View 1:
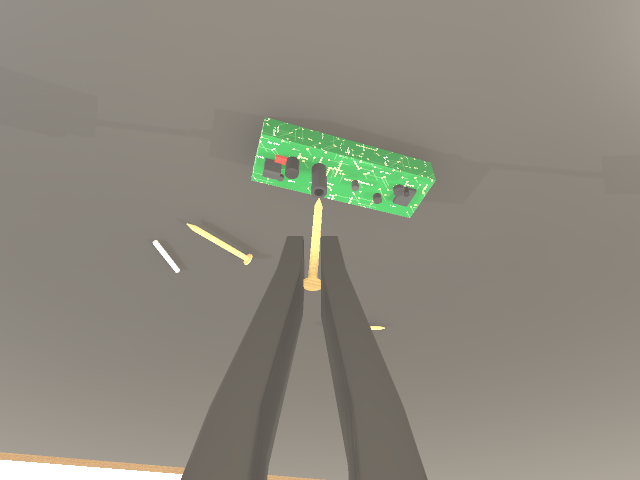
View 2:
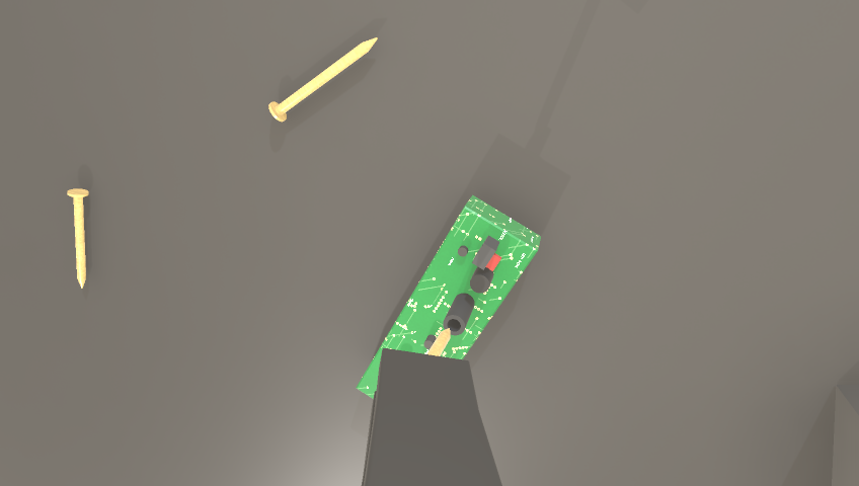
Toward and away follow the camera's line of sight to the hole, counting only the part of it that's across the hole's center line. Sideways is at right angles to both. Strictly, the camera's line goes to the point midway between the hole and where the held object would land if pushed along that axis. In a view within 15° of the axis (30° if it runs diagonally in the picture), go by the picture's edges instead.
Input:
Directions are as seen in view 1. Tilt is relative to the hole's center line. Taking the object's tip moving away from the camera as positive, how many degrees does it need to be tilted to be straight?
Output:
2°
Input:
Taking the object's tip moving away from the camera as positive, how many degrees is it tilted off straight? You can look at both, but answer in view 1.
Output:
-2°
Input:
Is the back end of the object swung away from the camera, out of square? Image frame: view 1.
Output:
Yes
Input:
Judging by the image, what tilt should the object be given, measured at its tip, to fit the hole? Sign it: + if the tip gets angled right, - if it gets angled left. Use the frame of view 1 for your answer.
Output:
-3°
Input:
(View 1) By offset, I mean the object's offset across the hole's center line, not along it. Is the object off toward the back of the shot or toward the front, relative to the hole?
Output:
Toward the back
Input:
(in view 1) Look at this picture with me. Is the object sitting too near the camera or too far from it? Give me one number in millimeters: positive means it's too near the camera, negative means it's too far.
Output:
-1 mm
